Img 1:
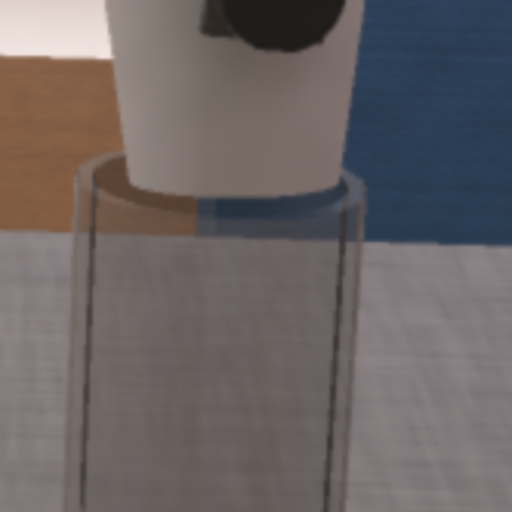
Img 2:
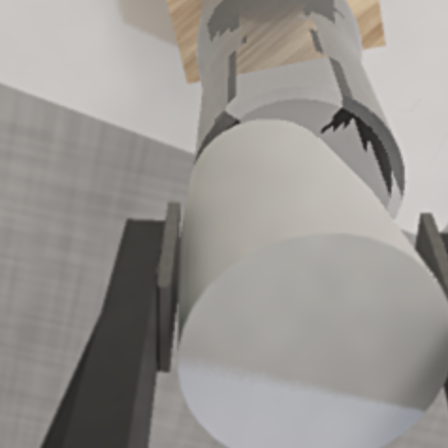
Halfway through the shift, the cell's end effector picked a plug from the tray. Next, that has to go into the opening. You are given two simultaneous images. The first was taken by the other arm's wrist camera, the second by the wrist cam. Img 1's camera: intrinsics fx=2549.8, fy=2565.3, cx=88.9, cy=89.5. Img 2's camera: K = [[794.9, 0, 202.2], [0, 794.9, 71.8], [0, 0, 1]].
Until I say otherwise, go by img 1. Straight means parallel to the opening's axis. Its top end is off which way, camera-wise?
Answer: Away from the camera.

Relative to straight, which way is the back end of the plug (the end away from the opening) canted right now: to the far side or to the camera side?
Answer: Far side

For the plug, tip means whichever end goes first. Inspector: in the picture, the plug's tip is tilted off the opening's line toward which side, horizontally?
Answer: Right

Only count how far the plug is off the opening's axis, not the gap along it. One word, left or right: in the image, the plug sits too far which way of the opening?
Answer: right

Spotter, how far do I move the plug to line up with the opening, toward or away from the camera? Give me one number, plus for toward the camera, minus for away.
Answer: -5.0 mm
